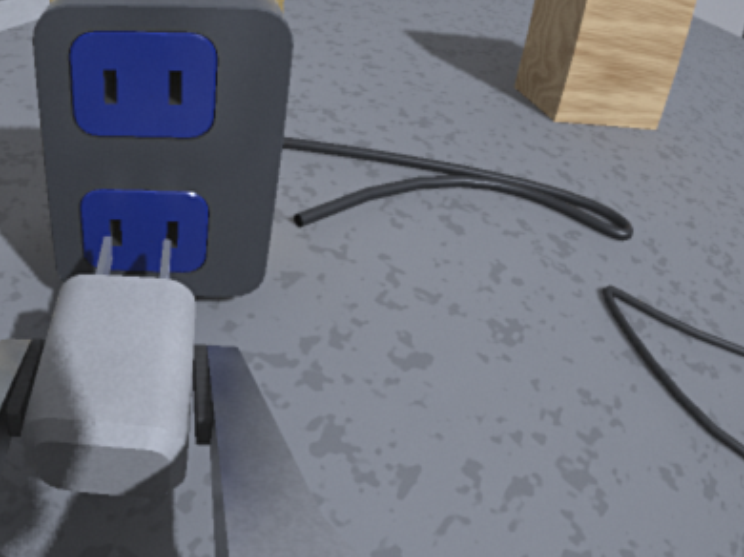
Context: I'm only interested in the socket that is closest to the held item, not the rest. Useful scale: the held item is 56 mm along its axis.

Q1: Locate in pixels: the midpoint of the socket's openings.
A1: [144, 233]
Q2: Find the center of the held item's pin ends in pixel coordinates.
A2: [137, 248]
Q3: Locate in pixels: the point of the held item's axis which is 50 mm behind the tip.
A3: [107, 442]
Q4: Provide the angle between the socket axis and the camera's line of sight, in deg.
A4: 36°
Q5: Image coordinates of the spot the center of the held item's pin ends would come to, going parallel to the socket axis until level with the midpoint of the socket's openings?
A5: [139, 230]
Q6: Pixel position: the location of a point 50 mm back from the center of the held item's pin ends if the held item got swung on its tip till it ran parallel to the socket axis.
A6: [115, 440]
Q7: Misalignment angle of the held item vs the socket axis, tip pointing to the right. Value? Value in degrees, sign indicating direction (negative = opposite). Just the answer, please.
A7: 2
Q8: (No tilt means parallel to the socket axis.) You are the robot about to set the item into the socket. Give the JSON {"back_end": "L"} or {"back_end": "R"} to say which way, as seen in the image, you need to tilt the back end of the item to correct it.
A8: {"back_end": "R"}
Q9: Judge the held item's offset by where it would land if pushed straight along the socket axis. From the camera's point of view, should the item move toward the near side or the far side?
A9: Toward the far side.
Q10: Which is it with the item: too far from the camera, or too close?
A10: Too close to the camera, 0.9 mm.
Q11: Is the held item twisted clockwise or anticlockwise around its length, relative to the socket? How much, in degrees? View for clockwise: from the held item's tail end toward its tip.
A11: 0°
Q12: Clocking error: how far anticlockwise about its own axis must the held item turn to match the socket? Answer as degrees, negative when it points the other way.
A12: 0
